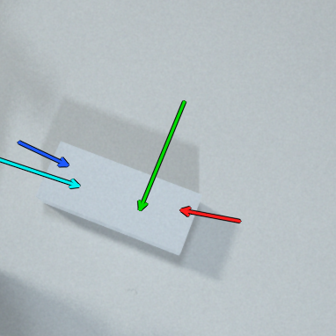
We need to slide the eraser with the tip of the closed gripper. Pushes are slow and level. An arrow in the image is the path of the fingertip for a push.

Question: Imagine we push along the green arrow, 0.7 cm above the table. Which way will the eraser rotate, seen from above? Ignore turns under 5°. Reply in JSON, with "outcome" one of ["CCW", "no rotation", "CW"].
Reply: {"outcome": "CW"}
